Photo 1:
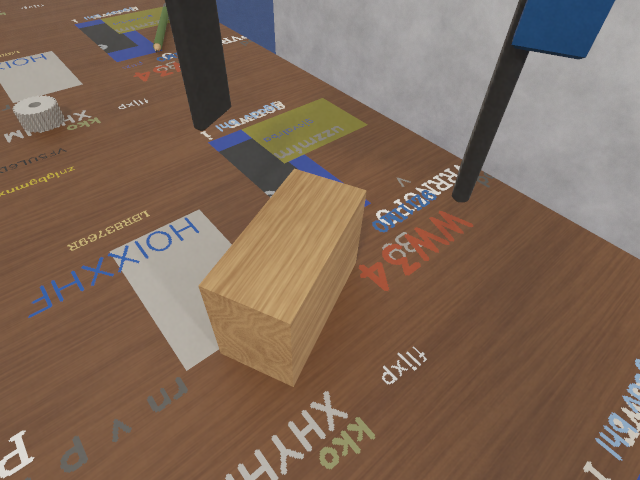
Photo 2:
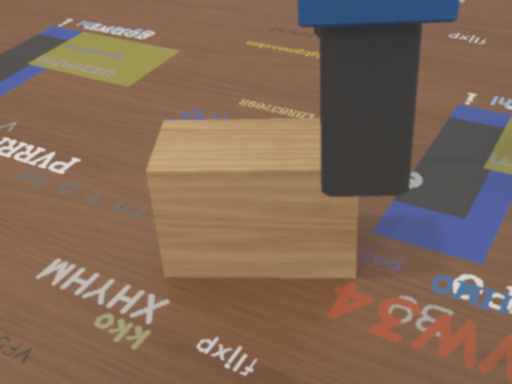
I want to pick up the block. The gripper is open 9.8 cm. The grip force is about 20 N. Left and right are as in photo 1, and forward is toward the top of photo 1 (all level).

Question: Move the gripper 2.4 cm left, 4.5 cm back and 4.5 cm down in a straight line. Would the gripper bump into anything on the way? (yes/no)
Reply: no
